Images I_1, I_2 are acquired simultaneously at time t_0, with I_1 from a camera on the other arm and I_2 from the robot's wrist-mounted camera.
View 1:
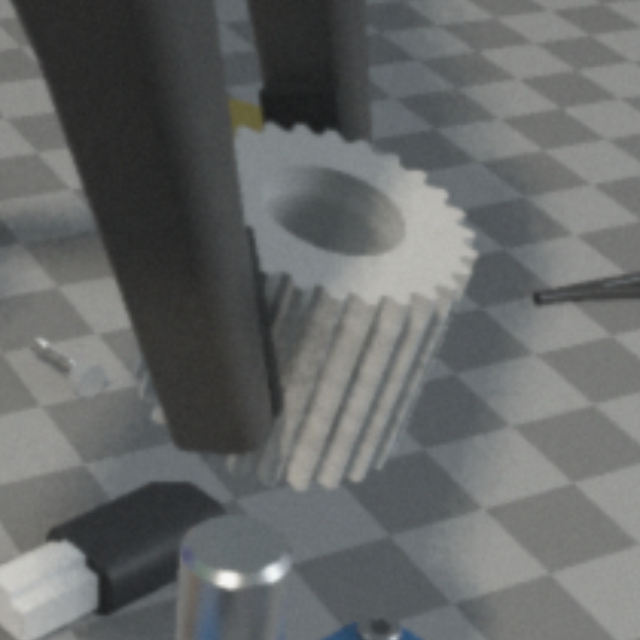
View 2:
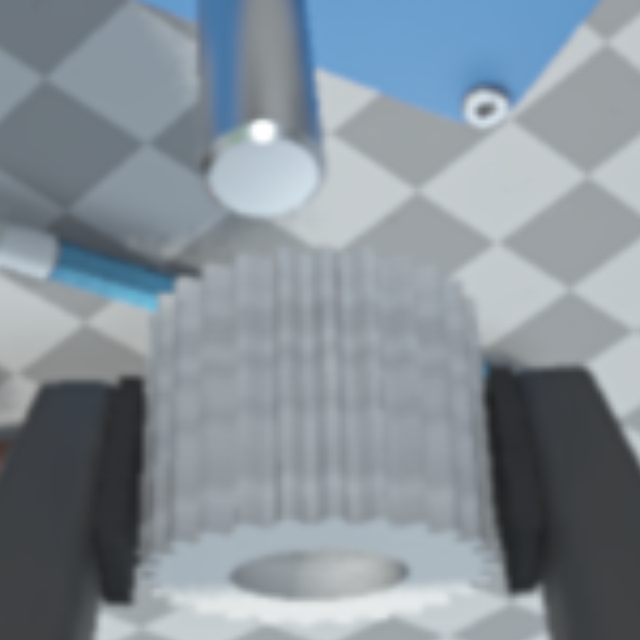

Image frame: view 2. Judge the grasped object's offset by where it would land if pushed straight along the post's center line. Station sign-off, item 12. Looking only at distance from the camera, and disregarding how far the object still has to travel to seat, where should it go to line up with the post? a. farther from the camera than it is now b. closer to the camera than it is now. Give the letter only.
b
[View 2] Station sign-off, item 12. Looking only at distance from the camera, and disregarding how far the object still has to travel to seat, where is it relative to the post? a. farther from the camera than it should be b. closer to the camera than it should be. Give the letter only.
a
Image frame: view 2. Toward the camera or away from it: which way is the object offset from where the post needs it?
Away
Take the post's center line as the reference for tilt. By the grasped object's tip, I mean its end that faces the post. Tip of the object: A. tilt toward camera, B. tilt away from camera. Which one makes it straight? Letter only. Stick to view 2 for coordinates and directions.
B
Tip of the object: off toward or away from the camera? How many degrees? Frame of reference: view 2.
Toward, 12°
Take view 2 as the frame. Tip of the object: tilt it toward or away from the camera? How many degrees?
Away, 12°
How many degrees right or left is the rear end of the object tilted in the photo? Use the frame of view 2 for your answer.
3° left.
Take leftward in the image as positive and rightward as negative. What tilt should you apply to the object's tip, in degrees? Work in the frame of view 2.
3°
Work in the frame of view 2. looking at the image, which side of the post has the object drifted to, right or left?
right
